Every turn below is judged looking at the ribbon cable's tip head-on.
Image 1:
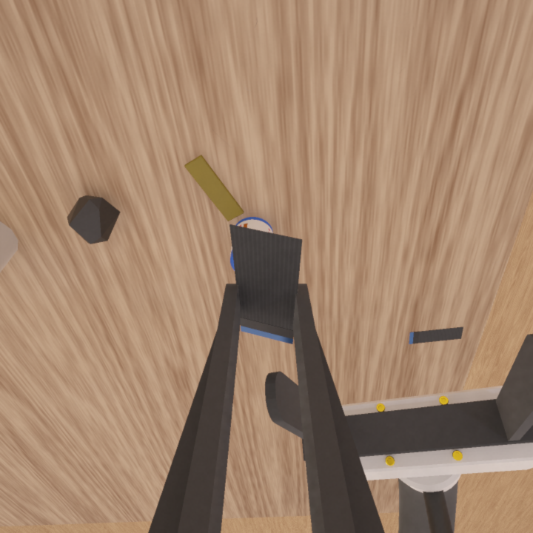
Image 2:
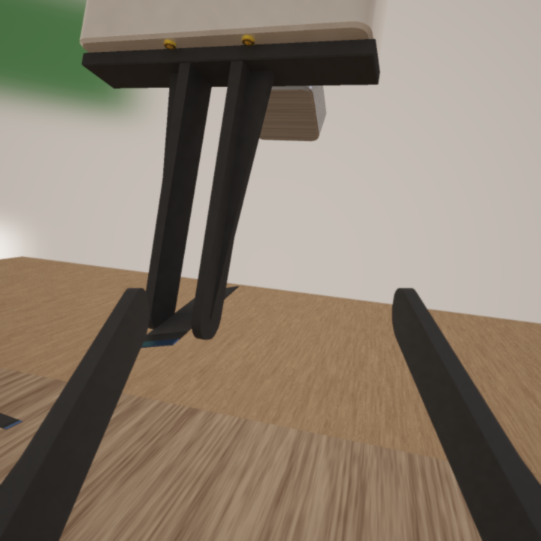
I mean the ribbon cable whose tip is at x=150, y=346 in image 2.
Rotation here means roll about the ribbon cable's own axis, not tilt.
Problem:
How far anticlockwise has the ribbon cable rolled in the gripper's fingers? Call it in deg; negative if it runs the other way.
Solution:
16.3
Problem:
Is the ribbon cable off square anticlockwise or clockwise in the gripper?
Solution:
anticlockwise
